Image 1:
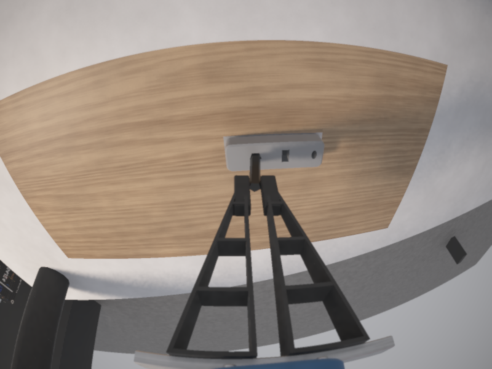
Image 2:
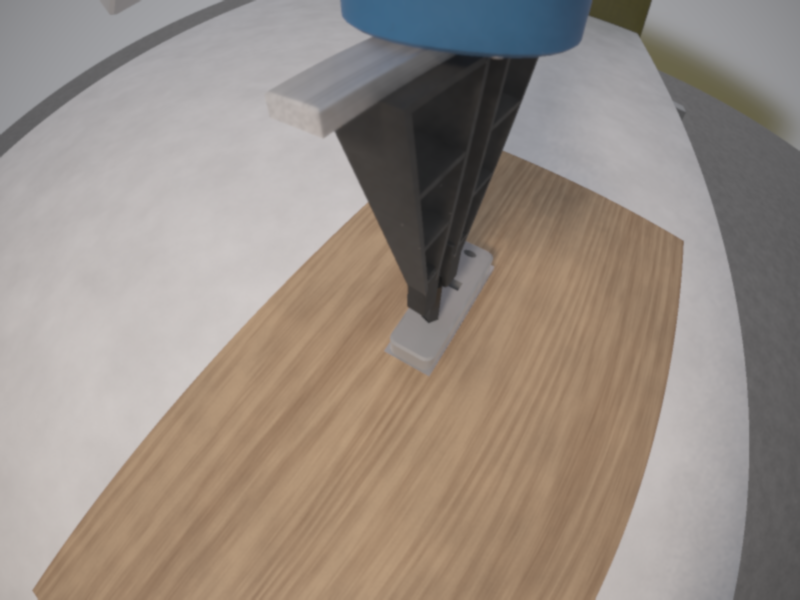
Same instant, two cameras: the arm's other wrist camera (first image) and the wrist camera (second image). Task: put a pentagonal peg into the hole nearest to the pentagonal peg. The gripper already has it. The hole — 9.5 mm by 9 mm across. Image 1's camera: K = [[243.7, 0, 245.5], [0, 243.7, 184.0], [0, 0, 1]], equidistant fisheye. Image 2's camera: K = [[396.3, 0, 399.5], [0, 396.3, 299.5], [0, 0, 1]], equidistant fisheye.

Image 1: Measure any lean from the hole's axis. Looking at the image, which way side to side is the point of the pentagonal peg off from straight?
Right

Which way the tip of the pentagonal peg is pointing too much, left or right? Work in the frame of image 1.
It points too much to the right.

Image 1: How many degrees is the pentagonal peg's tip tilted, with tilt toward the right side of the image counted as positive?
4.4°
